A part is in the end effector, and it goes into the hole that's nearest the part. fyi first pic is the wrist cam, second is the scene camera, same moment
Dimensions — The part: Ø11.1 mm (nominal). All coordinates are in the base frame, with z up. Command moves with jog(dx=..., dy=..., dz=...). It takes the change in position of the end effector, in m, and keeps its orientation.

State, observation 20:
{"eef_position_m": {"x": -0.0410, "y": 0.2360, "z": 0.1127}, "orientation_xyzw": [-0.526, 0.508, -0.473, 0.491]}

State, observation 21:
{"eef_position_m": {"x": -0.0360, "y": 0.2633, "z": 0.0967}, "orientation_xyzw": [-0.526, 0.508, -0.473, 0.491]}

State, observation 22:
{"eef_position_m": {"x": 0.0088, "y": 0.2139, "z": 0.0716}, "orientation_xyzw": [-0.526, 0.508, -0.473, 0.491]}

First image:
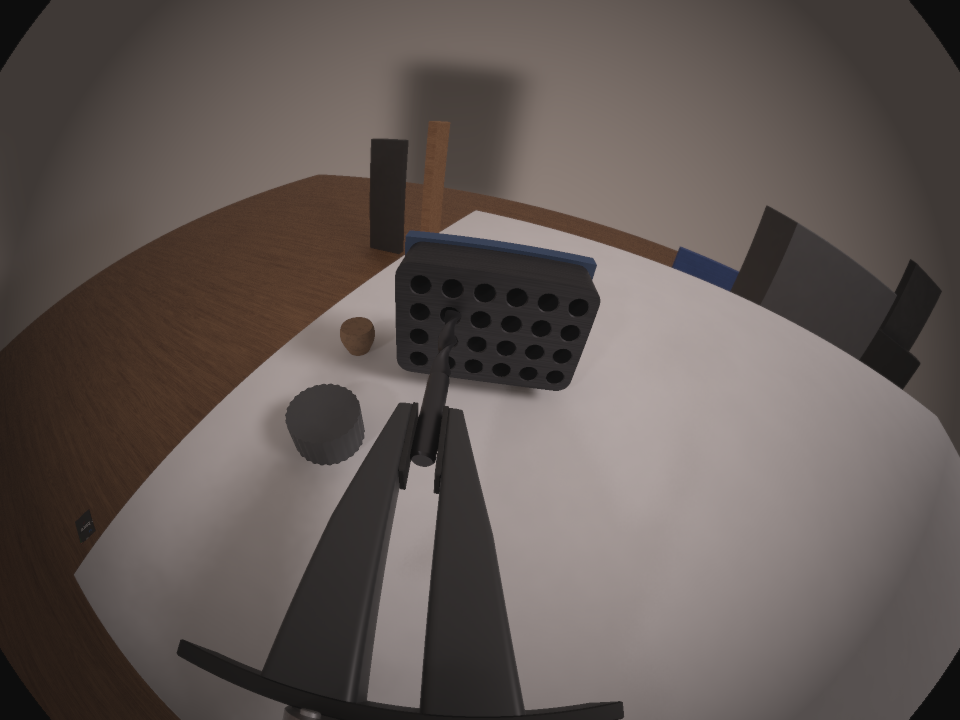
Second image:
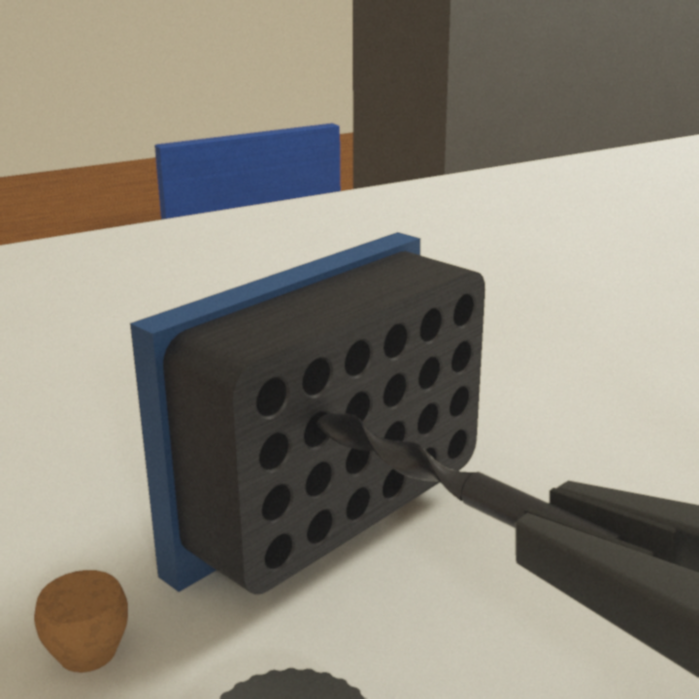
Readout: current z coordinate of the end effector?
0.0716 m

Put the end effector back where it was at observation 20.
jog(dx=-0.0498, dy=0.0221, dz=0.0411)

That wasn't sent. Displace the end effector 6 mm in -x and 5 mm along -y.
jog(dx=-0.0060, dy=-0.0050, dz=0.0000)
